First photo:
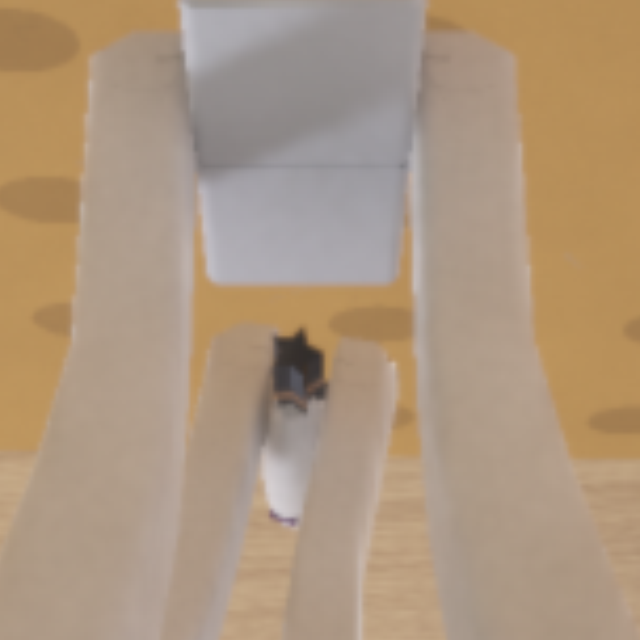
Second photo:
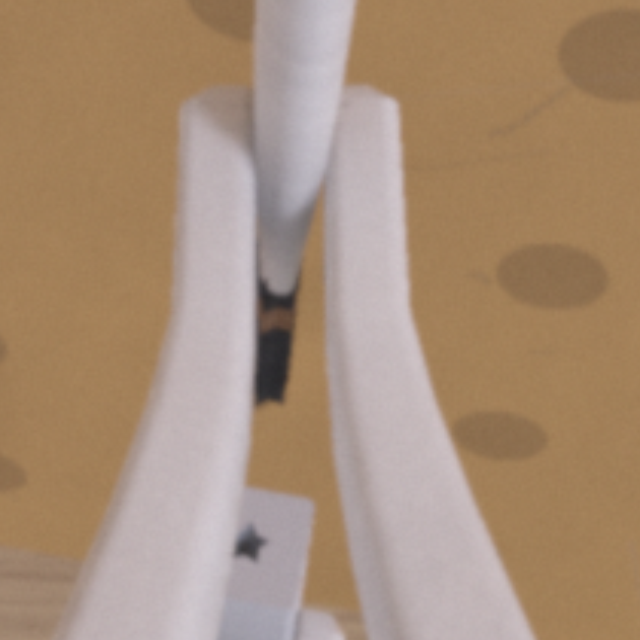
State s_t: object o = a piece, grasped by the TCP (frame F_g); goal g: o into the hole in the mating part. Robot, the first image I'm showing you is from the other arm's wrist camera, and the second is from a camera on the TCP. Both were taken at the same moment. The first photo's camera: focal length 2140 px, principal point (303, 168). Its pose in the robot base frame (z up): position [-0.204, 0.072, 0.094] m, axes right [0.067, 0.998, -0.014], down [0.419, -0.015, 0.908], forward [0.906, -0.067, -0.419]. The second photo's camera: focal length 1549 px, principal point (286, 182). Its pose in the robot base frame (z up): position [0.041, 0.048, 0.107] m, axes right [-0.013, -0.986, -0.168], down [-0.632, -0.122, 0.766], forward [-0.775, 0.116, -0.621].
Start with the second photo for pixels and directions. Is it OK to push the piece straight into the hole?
Not yet. Tilt the piece's back end 8.7° towards the camera, pivoting on its tip. Roll it 18.6° clockwise, as seen from its back end. Move the piece 1 mm left and 1 mm towards the camera. Then slide it straight in.
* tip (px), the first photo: (295, 351)
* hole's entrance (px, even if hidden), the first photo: (303, 195)
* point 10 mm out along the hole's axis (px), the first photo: (303, 264)
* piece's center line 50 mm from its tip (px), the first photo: (301, 469)
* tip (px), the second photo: (266, 390)
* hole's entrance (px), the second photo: (247, 543)
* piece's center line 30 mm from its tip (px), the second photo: (293, 105)
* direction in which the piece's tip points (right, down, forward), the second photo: [-0.07, 0.72, 0.69]
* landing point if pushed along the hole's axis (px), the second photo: (255, 536)
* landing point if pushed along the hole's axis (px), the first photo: (293, 181)
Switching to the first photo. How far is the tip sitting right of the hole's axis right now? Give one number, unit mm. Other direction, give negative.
-1
